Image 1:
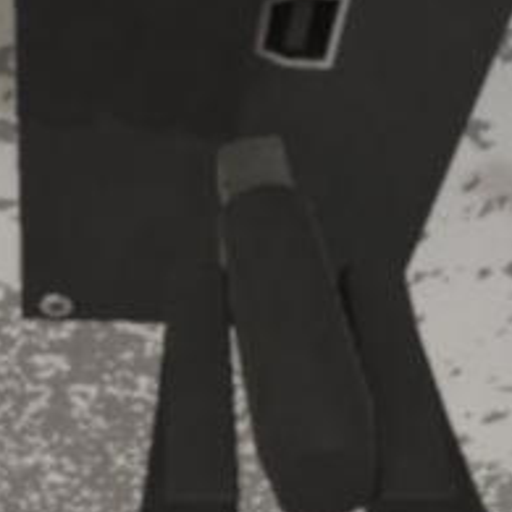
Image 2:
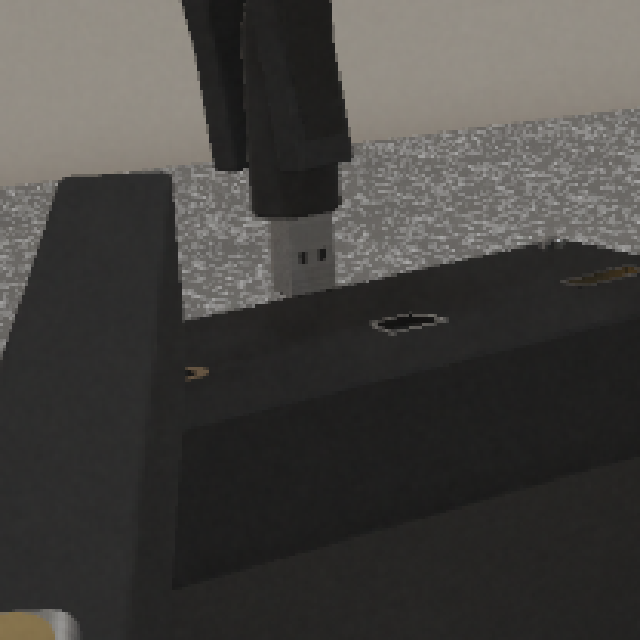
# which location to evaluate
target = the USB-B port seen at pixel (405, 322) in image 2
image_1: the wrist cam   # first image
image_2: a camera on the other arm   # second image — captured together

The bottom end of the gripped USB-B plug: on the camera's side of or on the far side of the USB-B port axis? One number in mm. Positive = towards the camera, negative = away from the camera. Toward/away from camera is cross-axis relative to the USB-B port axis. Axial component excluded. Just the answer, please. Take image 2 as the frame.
2.5

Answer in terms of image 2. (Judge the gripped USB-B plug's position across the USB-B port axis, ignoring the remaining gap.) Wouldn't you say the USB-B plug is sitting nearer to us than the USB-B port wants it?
Yes

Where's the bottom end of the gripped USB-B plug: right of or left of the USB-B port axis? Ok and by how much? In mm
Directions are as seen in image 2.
Left, 15.3 mm

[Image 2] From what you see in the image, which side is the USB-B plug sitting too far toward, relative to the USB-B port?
The left

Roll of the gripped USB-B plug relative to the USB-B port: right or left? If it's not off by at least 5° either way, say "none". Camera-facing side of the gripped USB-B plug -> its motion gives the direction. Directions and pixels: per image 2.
Right

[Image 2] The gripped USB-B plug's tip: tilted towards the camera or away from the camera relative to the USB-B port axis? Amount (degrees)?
Away, 1°

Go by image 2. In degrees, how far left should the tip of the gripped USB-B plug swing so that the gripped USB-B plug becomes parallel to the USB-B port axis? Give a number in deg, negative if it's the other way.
-3

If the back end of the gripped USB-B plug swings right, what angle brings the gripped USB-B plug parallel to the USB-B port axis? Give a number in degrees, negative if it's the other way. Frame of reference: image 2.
-3
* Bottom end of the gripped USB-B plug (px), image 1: [247, 163]
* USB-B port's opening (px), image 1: [300, 28]
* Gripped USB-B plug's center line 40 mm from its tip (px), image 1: [314, 435]
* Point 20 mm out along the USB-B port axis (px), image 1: [328, 134]
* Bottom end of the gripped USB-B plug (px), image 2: [301, 290]
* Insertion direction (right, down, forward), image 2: [0.11, 0.99, 0.12]
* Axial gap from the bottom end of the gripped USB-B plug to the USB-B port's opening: 7.3 mm
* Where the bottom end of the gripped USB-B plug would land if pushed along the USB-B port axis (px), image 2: [306, 337]
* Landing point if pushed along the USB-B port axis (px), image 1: [241, 126]
